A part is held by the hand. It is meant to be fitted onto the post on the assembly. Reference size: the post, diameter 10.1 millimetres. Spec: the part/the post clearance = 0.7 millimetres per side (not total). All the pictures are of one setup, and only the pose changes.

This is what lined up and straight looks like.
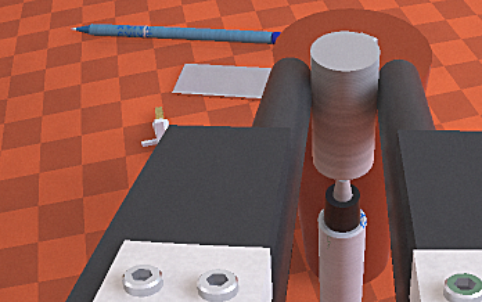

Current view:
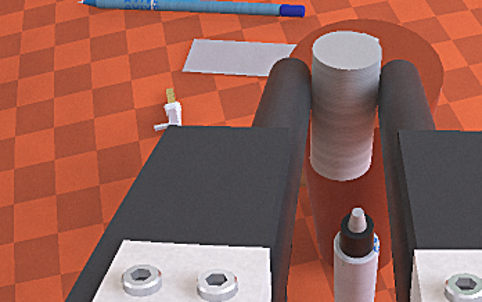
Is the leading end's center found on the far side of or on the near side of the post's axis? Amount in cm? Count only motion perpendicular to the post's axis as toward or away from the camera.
Far side, 0.3 cm
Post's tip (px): (357, 212)

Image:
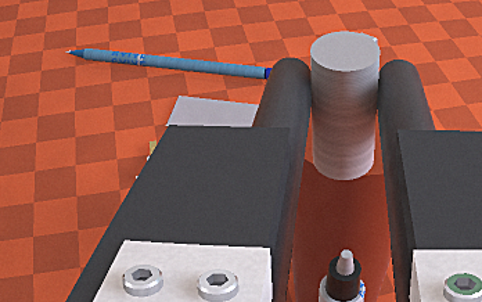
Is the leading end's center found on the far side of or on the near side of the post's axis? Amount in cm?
Far side, 0.7 cm
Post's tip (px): (346, 254)

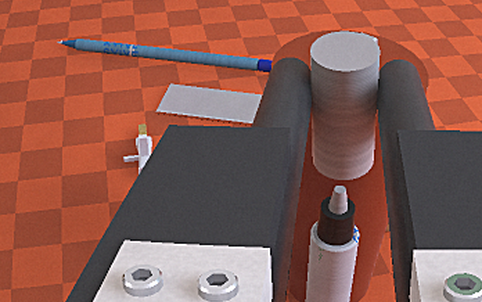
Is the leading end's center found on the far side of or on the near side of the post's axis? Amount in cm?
Far side, 0.1 cm
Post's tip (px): (340, 189)

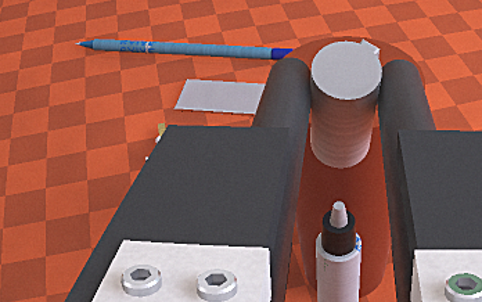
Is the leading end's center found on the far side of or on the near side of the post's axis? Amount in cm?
Far side, 0.5 cm
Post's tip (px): (339, 205)

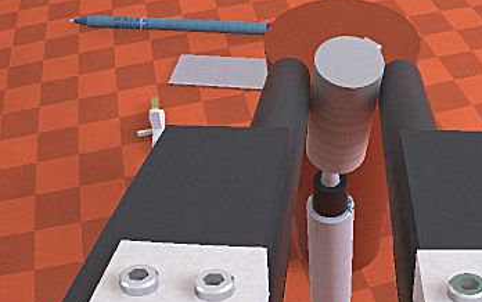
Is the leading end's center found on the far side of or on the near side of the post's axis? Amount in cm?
Near side, 0.1 cm
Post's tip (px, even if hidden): (330, 163)

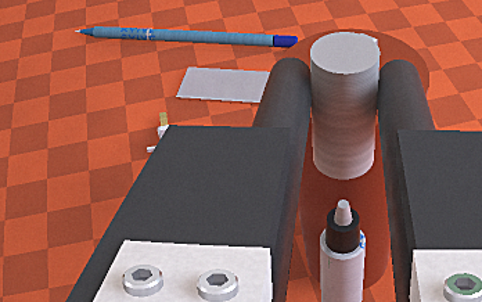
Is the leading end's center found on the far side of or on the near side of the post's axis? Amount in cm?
0.0 cm
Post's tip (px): (343, 204)

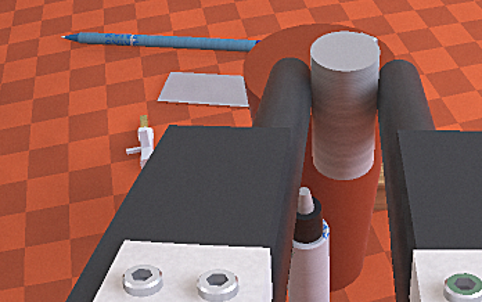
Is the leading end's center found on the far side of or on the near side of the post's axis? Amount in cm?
Near side, 0.2 cm
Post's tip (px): (304, 191)
